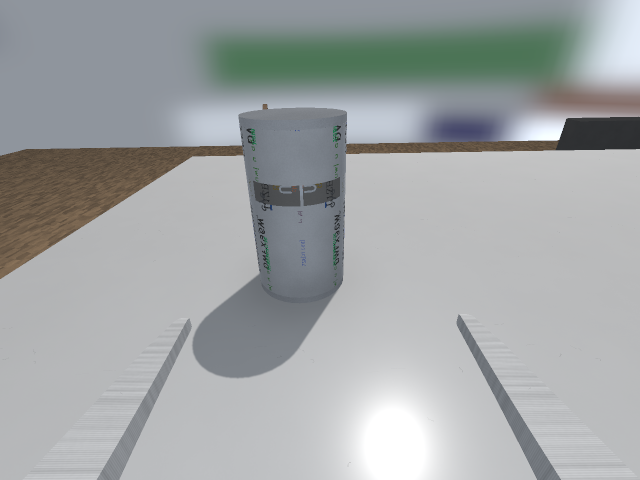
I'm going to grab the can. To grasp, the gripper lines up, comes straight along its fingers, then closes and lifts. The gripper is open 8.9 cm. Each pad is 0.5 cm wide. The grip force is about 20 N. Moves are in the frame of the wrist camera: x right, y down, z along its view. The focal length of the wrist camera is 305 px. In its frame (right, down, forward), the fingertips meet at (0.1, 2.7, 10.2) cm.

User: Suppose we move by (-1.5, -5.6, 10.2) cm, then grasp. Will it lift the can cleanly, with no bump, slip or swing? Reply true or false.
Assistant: true
